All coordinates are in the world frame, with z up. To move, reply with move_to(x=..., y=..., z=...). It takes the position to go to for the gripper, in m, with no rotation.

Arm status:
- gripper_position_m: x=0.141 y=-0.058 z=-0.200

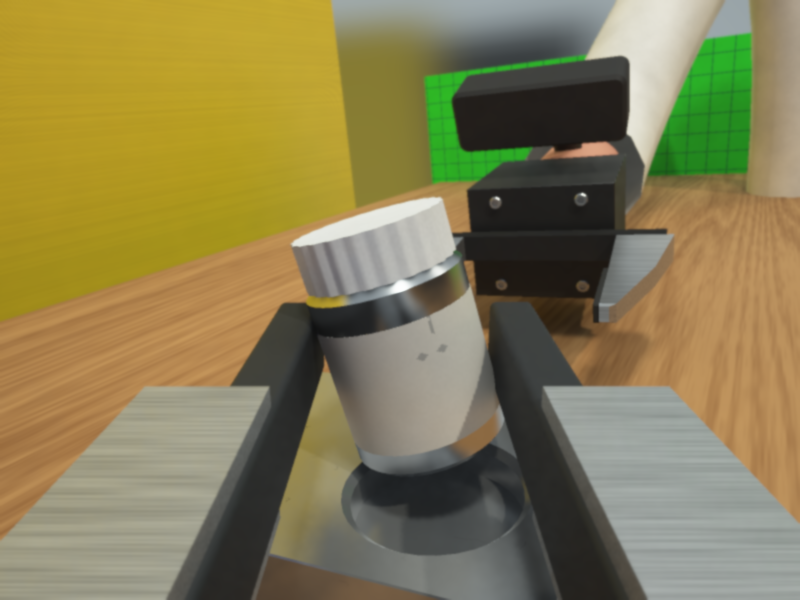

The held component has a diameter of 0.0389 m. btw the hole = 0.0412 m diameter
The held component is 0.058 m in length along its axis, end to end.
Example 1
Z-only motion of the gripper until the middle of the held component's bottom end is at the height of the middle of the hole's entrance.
move_to(x=0.141, y=-0.058, z=-0.205)
